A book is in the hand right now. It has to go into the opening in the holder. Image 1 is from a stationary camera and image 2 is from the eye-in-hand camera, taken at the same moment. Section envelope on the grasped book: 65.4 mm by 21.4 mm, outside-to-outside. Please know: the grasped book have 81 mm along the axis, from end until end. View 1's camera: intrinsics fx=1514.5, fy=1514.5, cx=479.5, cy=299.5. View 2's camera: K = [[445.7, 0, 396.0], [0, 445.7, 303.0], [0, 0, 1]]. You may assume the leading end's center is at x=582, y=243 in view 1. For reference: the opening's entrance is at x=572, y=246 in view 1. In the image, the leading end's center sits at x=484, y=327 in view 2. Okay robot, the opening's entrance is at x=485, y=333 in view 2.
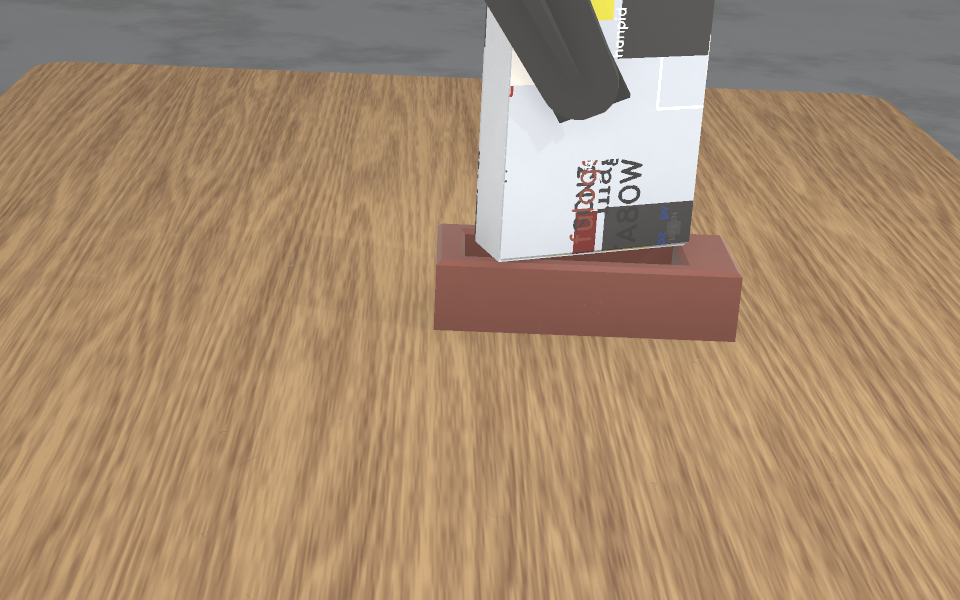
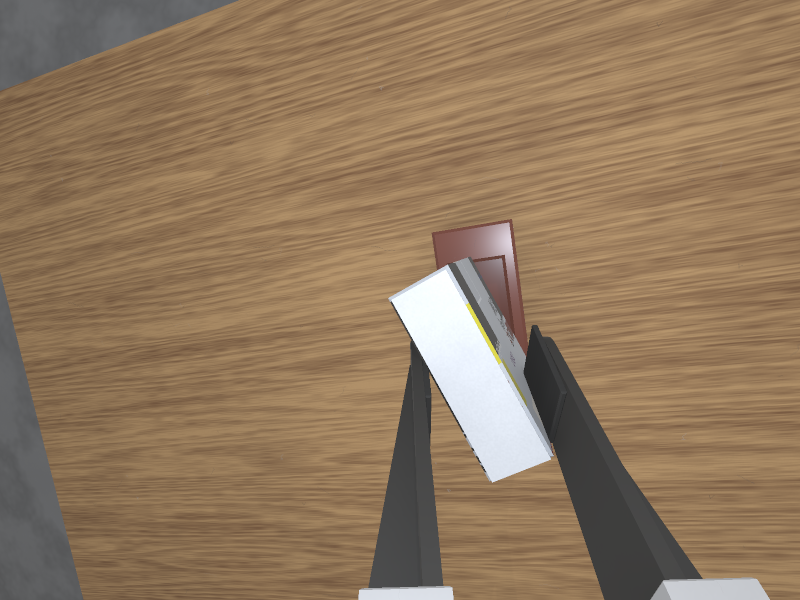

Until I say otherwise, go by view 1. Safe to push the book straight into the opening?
No. Twist the book 21 deg clockwise, as seen from its back end. Move the book 0.30 cm to the left. Then guide it straight in.
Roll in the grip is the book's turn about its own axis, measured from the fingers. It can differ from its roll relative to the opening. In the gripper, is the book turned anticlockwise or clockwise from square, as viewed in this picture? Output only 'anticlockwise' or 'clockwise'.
anticlockwise
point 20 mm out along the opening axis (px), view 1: x=576, y=186
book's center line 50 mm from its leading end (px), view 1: x=594, y=89
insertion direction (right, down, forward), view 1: [-0.05, 0.93, 0.36]
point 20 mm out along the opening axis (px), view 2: x=482, y=342
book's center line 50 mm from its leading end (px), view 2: x=476, y=352
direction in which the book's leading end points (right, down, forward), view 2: [0.25, -0.13, 0.96]
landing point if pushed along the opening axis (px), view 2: x=484, y=326
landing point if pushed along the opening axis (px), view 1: x=581, y=246
